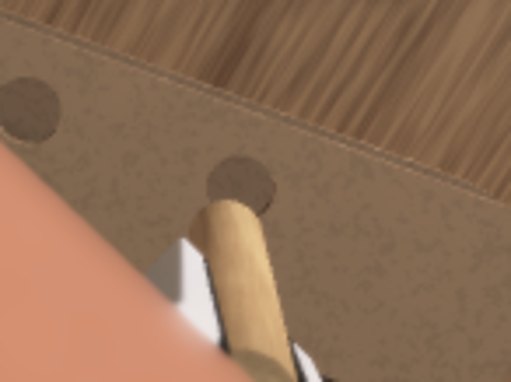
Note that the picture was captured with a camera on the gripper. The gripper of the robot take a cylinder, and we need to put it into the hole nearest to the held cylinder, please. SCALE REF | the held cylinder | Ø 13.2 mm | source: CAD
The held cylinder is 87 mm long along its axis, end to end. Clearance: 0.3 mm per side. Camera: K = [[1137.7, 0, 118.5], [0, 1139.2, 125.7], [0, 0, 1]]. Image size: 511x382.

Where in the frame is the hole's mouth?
(239, 189)

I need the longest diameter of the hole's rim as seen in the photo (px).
69

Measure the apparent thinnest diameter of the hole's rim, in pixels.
66

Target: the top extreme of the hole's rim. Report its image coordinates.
(240, 155)

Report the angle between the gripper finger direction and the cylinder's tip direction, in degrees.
6

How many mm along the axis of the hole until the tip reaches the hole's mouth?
Hard to tell when looking along the axis: probably 3 to 27 mm. A look from the side would help.

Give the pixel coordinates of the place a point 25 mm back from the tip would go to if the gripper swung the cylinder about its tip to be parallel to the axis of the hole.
(235, 275)

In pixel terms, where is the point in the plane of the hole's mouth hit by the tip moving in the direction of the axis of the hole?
(219, 208)

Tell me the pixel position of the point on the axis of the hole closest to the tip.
(248, 215)

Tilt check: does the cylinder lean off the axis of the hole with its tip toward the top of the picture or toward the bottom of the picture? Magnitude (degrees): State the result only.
2 deg down

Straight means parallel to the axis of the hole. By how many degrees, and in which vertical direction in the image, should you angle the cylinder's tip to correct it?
2° up

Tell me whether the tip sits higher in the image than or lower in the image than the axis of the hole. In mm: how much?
4 mm lower

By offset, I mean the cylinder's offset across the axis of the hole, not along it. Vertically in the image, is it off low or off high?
Low

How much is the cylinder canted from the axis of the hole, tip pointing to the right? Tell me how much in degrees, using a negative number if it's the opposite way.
3

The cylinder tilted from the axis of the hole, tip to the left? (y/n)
no

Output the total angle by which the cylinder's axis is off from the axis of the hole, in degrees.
3
